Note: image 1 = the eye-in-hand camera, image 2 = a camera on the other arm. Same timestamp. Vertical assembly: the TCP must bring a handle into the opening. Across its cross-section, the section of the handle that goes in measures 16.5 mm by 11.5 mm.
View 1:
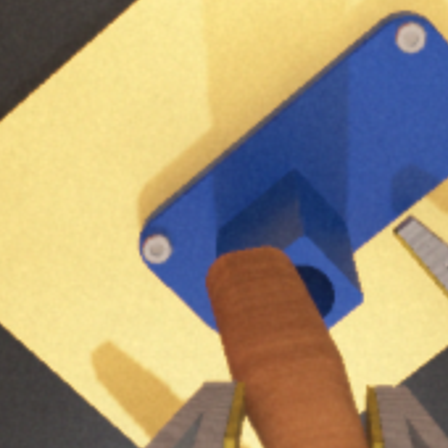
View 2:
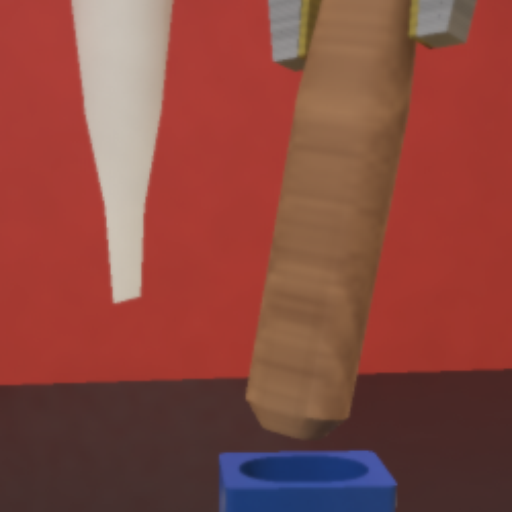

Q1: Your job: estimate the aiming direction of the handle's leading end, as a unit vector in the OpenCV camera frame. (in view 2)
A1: [-0.15, 0.95, 0.27]
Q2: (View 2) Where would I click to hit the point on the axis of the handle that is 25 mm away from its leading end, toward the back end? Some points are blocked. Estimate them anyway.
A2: [322, 268]
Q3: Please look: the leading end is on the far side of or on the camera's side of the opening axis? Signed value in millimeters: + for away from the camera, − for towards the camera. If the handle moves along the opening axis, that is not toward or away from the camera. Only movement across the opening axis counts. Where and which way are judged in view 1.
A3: -8.8
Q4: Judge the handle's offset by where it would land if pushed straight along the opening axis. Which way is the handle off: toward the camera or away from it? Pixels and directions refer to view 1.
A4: Toward the camera, 8.8 mm.
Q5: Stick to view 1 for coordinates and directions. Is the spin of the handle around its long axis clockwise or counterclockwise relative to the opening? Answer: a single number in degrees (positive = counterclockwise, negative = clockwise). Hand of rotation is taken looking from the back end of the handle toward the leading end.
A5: -35
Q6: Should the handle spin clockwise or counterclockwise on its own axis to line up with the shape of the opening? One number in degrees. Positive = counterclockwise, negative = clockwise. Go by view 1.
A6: 35
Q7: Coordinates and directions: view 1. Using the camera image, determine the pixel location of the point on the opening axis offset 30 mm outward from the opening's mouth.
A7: [297, 386]
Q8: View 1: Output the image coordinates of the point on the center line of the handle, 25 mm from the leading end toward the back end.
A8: [267, 320]
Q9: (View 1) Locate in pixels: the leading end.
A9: [247, 271]
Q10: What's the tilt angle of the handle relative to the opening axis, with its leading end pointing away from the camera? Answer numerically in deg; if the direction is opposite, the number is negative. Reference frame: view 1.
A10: 6
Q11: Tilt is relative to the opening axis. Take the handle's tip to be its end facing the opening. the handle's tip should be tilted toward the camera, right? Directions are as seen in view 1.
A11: yes
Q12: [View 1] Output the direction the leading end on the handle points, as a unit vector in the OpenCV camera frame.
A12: [-0.21, -0.24, 0.95]
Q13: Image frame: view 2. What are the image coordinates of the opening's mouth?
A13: [303, 468]
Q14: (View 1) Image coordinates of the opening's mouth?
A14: [289, 304]
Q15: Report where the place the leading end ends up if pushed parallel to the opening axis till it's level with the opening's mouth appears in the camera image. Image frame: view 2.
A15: [291, 448]
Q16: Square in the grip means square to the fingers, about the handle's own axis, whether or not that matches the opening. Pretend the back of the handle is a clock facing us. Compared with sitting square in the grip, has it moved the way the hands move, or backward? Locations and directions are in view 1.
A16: It has moved backward, 8°.
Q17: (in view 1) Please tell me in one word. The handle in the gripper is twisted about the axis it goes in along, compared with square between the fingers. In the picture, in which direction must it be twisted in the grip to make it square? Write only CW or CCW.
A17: CW
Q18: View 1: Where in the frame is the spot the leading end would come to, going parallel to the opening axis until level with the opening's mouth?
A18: [247, 265]
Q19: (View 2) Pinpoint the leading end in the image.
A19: [292, 431]
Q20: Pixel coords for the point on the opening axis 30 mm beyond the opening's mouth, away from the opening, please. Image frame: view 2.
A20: [308, 257]
